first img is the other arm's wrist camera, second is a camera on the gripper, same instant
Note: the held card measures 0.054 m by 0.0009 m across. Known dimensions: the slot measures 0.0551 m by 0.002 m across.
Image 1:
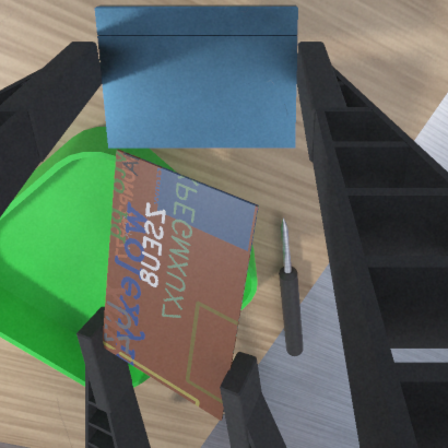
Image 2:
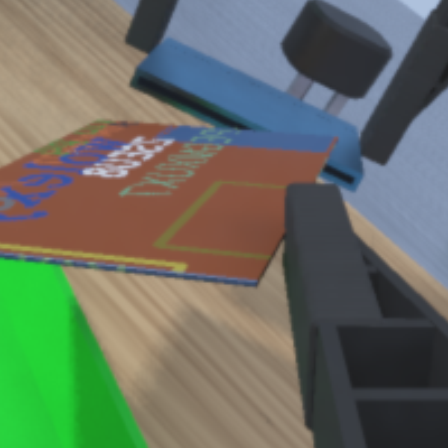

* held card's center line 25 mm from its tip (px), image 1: (175, 241)
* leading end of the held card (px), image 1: (182, 175)
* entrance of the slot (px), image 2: (246, 130)

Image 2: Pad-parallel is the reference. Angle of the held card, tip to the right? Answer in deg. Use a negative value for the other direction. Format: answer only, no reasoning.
14
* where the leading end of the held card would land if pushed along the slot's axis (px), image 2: (220, 117)

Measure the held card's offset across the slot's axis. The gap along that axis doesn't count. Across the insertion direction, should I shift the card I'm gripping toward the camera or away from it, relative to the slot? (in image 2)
I should shift it away from the camera.

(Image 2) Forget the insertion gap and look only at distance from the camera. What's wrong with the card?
Too close to the camera.

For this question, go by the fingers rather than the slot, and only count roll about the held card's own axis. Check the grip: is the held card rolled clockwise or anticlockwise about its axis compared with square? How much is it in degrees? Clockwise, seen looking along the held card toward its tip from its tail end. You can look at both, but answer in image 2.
clockwise, 1°
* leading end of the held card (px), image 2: (215, 129)

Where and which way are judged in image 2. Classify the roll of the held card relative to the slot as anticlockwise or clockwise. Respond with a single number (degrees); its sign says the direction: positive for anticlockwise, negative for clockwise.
24
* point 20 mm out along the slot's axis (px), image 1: (205, 200)
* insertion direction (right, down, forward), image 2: [0.10, -0.34, 0.94]
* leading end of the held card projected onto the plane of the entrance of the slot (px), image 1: (181, 144)
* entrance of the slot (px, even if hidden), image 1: (202, 144)
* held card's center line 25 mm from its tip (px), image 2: (182, 154)

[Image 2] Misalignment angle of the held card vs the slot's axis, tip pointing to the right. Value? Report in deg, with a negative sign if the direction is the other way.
9

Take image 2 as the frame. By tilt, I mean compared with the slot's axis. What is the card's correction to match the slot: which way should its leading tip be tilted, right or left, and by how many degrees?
Left, 9 degrees
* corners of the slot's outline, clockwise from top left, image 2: (141, 76), (354, 177), (350, 184), (138, 83)
